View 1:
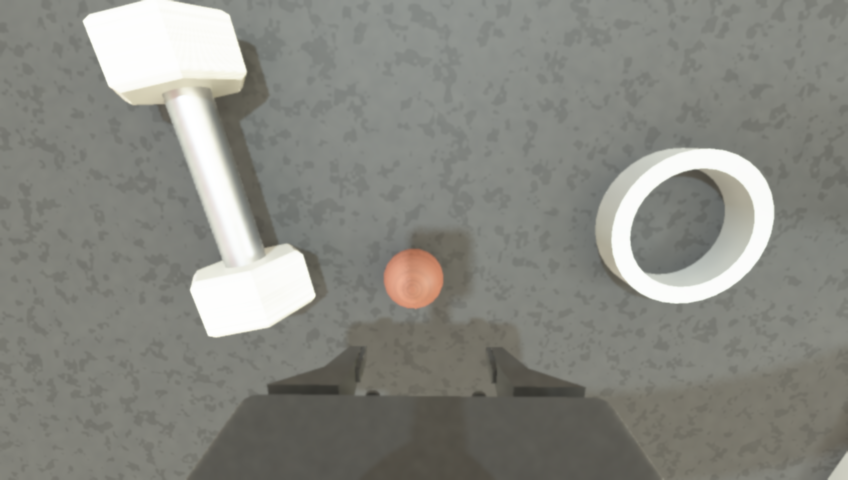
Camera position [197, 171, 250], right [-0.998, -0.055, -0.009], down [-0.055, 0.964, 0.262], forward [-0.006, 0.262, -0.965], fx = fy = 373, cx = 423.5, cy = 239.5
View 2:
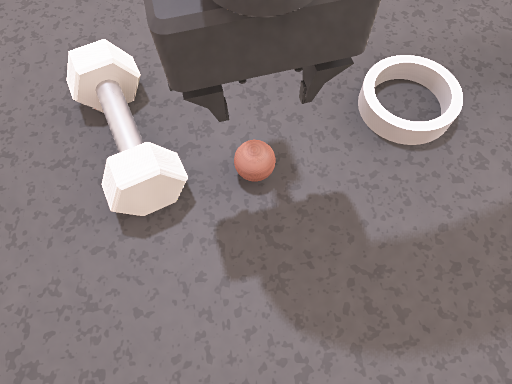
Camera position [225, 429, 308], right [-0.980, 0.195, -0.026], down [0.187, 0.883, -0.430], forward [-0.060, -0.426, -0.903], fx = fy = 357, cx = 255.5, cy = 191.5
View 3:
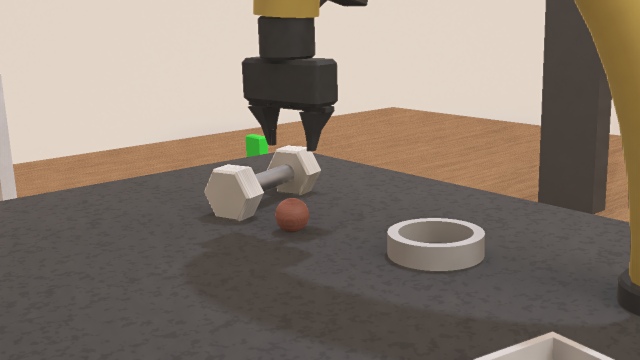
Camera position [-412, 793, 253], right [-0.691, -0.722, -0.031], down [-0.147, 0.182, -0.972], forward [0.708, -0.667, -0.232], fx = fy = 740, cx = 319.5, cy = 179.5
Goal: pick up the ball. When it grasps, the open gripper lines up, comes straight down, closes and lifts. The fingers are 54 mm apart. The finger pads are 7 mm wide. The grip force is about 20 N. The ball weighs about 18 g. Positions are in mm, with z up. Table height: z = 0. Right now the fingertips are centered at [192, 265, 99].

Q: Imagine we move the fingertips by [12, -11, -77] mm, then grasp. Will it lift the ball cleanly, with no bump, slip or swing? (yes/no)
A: yes

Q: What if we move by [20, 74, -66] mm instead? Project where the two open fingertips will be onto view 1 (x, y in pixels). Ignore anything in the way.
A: [351, 394] and [431, 394]

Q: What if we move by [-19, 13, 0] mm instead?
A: [406, 378] and [522, 379]

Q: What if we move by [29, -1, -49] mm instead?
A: [331, 301] and [423, 301]

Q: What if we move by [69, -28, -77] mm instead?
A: [277, 241] and [362, 241]
